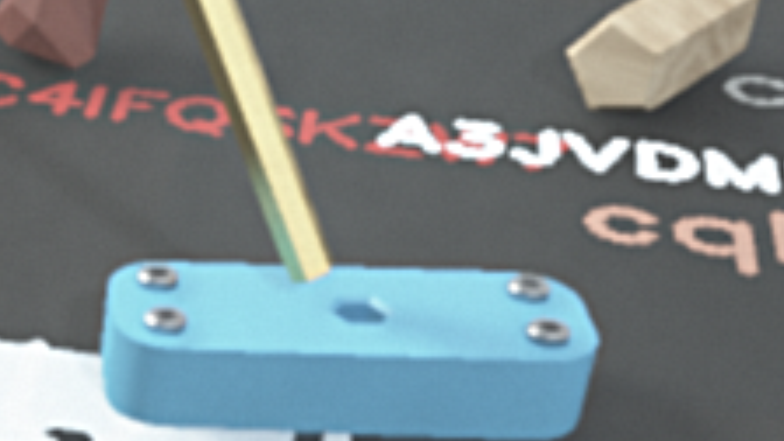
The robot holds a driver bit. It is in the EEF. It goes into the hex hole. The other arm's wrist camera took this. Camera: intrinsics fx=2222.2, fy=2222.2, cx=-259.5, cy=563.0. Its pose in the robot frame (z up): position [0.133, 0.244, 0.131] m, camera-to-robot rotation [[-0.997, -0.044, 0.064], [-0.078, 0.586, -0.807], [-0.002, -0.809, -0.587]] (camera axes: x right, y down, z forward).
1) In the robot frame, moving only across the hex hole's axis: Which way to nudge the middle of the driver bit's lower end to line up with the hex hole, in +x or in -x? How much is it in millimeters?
5.3 mm -x
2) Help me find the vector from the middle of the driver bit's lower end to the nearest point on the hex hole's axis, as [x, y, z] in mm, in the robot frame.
[-5.3, 2.1, 0.0]
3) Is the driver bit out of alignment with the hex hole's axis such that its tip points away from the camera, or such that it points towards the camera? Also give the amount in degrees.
8.4° towards
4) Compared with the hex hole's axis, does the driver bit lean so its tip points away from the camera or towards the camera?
Towards
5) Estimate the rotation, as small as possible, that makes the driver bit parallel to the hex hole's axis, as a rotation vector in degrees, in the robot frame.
[-14, -26, 0]
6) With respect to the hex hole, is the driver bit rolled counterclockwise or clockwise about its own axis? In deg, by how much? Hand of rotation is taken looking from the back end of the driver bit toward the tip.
Can't tell exactly from this view: probably between 7.0° counterclockwise and 42.0° counterclockwise. I'd look again from closer, or from another side.
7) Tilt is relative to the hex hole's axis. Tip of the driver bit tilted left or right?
Right
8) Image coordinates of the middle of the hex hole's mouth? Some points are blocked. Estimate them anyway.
(360, 309)
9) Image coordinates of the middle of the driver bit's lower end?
(313, 275)
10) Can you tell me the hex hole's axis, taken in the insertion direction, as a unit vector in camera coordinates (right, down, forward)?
[0.00, 0.81, 0.59]
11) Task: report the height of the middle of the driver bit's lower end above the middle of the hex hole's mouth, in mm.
2.9
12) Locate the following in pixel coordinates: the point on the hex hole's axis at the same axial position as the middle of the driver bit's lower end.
(365, 286)
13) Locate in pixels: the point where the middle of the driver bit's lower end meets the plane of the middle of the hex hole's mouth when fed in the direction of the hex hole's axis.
(309, 298)
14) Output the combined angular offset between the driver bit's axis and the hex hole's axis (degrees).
29.4
